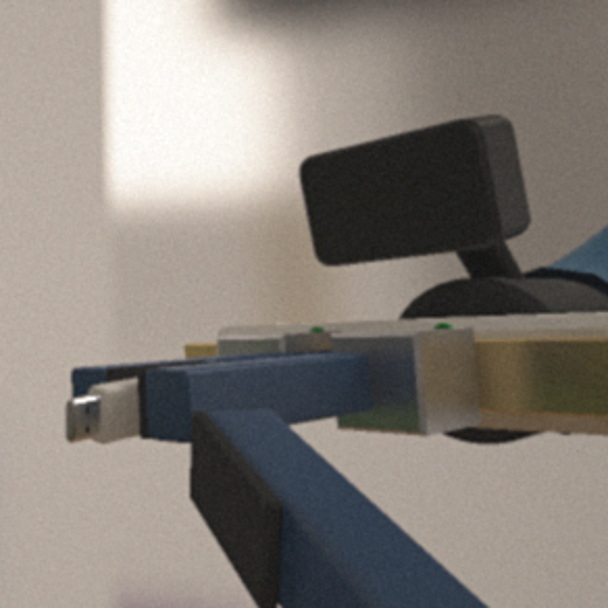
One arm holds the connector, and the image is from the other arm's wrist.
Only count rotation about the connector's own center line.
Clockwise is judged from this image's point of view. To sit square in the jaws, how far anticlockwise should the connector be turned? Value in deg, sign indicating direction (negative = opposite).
8

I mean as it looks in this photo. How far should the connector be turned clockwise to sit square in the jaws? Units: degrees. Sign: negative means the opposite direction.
-8

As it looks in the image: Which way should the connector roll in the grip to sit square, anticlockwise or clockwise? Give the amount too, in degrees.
8 degrees anticlockwise
